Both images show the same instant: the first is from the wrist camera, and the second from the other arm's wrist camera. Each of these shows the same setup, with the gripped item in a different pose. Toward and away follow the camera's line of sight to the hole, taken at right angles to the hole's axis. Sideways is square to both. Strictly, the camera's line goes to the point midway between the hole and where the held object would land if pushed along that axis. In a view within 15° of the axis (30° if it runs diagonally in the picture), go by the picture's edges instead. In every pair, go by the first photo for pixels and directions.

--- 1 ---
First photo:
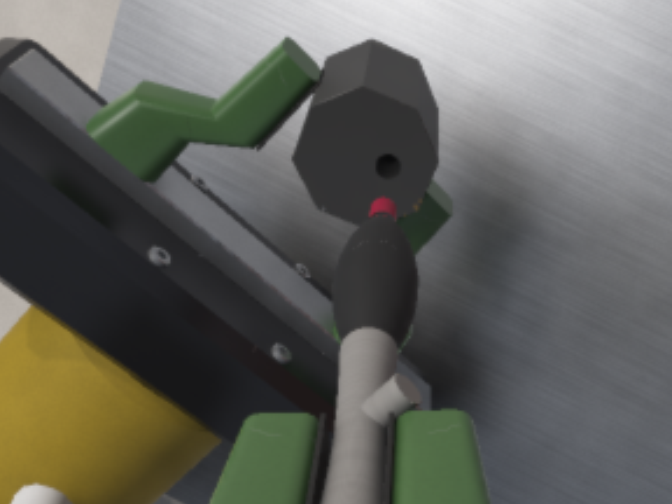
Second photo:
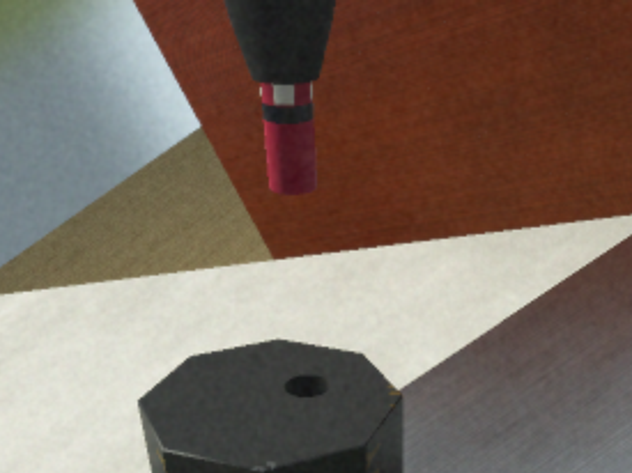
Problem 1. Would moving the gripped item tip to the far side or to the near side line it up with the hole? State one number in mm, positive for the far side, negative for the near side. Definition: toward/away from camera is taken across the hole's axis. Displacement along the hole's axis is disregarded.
0
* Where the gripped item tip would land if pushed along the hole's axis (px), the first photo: (388, 166)

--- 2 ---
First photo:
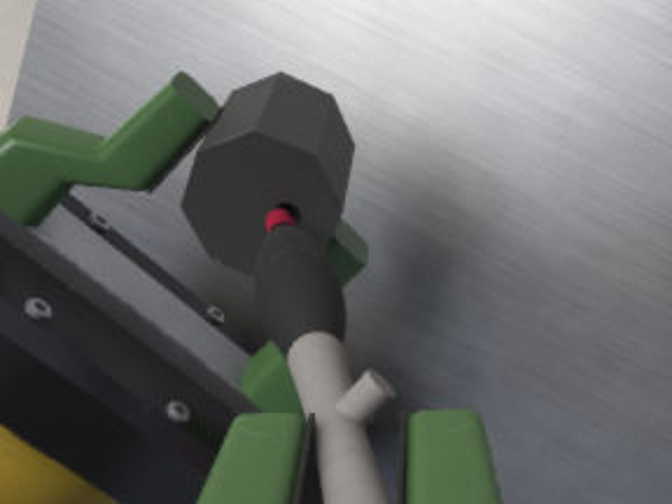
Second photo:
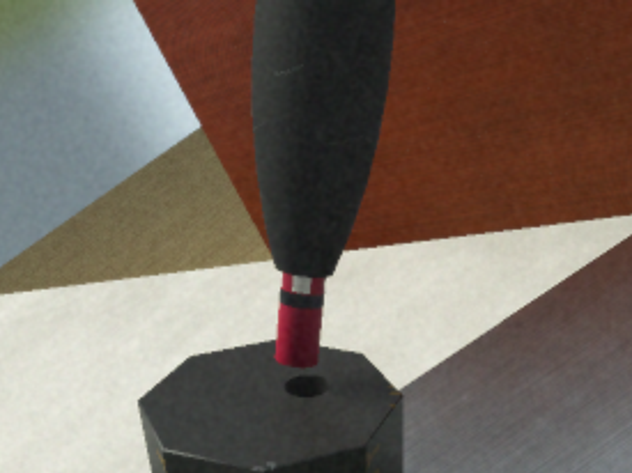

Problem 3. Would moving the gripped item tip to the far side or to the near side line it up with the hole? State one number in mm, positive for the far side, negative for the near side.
0
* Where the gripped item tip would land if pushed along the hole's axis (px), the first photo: (281, 214)

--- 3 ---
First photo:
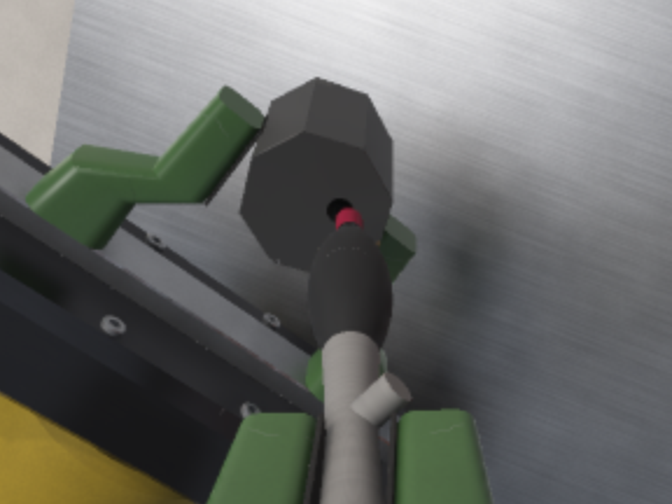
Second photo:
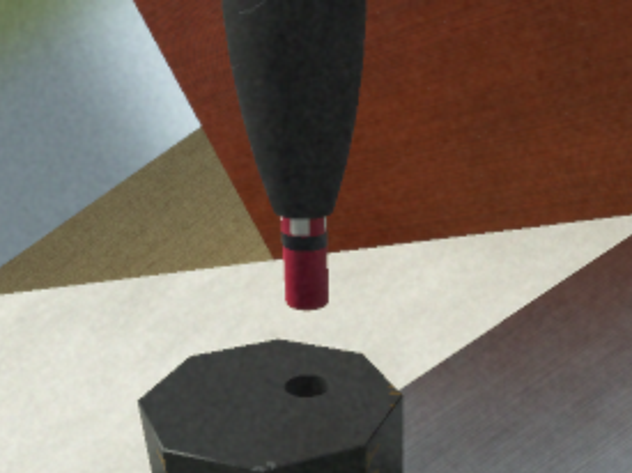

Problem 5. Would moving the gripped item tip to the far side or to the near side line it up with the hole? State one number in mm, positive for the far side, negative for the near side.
2
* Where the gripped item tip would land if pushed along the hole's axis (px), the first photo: (351, 202)

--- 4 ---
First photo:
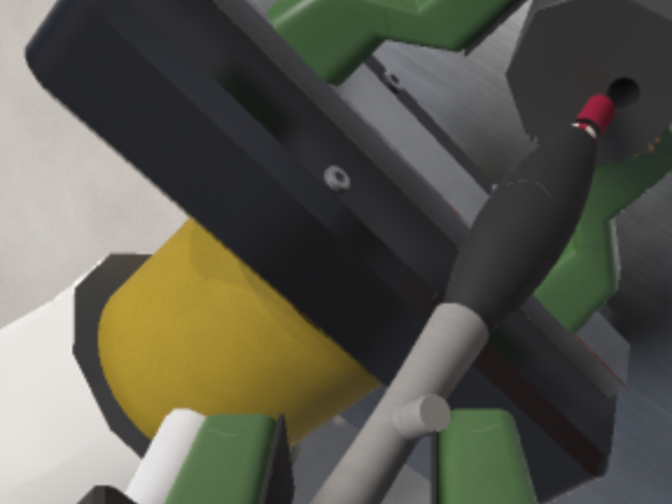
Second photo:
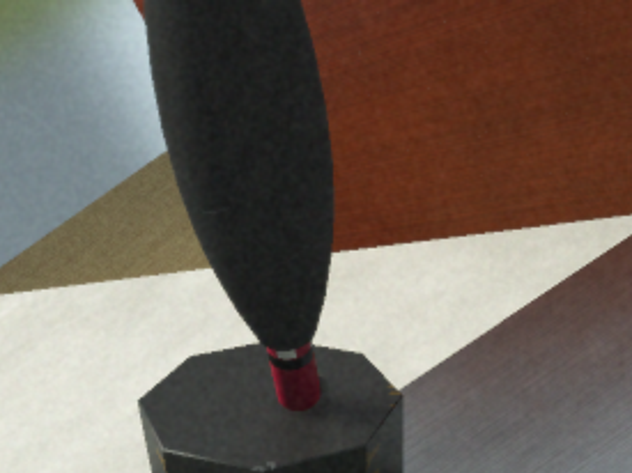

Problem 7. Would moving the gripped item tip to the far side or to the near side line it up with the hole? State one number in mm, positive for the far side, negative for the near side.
-2
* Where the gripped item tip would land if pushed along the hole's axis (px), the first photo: (602, 105)
